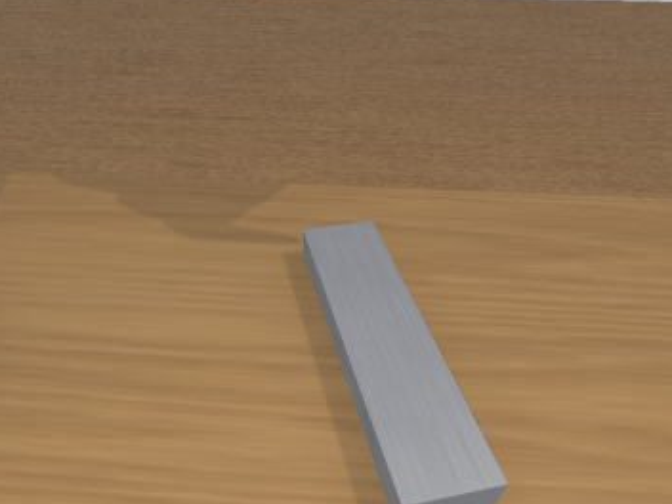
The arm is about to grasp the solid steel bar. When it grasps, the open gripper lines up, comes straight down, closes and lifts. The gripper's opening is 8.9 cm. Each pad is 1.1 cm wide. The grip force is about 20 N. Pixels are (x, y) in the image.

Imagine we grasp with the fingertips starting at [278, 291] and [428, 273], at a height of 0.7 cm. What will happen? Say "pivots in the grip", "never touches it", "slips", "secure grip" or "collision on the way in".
pivots in the grip
